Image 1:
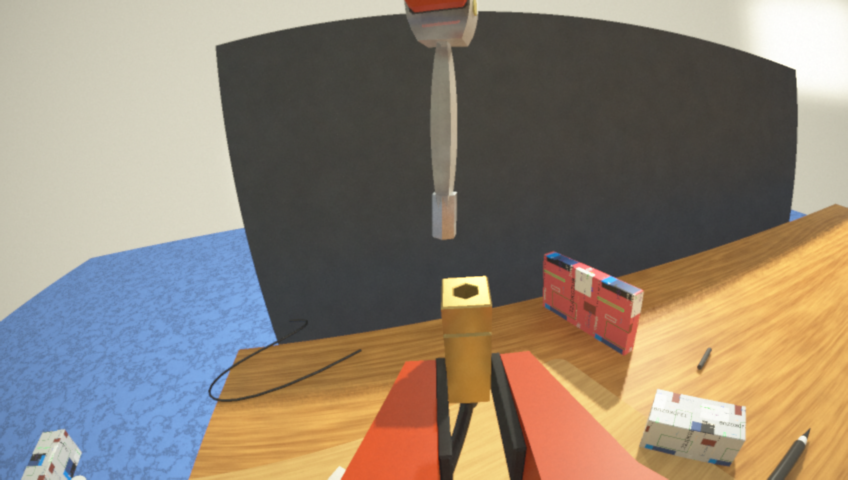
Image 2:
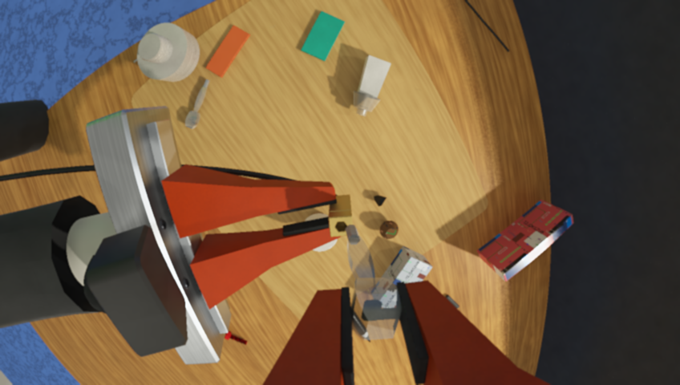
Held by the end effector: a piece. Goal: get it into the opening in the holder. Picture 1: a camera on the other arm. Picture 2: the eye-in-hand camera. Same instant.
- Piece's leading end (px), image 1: [444, 235]
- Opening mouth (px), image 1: [465, 290]
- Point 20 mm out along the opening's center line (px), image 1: [460, 201]
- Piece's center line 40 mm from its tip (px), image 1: [443, 37]
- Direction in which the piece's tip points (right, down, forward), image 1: [0.01, 0.94, 0.34]
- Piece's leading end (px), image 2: [350, 229]
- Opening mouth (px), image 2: [341, 226]
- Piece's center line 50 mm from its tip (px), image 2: [375, 312]
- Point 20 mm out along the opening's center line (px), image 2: [341, 247]
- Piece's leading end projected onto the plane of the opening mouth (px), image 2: [350, 218]
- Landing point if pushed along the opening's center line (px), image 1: [447, 280]
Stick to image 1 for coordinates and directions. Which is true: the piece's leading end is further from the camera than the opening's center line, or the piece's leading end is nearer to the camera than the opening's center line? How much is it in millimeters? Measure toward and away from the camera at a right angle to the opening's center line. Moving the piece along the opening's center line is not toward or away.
Further, 4.6 mm
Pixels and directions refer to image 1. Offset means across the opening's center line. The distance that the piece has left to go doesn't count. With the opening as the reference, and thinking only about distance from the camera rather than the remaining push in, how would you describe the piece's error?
Further from the camera than the target
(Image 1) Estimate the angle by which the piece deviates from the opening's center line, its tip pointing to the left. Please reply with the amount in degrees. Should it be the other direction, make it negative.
4
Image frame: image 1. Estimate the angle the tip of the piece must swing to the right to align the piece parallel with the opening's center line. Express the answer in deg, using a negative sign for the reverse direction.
4
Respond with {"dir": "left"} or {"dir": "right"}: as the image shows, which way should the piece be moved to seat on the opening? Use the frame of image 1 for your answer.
{"dir": "right"}
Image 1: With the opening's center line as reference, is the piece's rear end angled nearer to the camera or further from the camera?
Further
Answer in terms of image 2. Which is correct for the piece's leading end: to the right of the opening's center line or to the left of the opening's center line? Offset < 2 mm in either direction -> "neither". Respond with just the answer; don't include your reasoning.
Right
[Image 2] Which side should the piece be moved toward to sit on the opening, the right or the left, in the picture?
left
